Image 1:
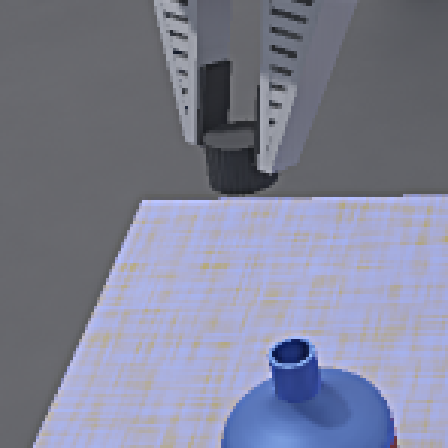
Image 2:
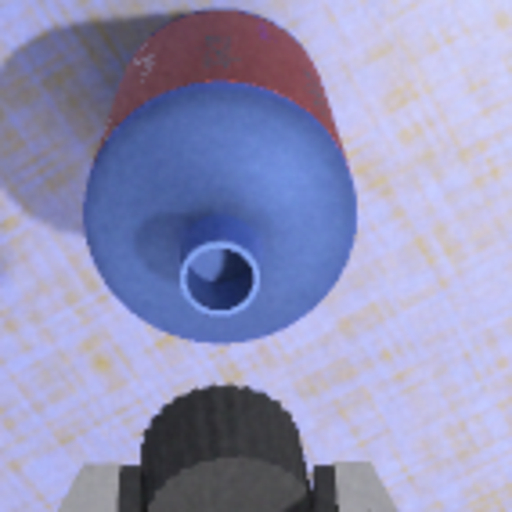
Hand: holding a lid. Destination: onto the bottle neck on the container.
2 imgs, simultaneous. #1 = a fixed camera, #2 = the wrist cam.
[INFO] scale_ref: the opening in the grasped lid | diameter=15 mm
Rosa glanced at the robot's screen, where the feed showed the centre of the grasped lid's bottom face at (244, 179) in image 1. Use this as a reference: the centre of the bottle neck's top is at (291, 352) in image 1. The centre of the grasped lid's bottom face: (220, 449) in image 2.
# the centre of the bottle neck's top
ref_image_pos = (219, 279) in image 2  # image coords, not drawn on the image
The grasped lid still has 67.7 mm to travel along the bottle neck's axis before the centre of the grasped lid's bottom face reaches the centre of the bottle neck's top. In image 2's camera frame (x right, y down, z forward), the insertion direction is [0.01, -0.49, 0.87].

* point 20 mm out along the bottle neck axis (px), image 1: (281, 301)
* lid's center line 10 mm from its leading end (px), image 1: (240, 147)
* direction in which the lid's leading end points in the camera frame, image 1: [0.09, 0.94, 0.34]
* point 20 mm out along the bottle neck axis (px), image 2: (219, 326)
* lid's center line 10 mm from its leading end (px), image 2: (227, 501)
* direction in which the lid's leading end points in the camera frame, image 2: [-0.07, -0.61, 0.79]
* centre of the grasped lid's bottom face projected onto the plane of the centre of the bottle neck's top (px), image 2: (221, 254)
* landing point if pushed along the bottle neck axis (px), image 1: (280, 360)
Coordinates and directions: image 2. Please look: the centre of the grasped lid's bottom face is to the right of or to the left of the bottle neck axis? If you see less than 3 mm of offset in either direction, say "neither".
neither
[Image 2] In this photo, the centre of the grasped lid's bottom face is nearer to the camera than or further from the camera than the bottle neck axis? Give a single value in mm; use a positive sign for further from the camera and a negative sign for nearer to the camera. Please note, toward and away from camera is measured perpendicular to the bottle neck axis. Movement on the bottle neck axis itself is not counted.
-4.7
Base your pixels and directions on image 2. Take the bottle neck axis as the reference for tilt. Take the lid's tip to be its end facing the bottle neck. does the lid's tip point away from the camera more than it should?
no
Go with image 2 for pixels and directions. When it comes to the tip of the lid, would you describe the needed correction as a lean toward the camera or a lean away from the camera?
Away
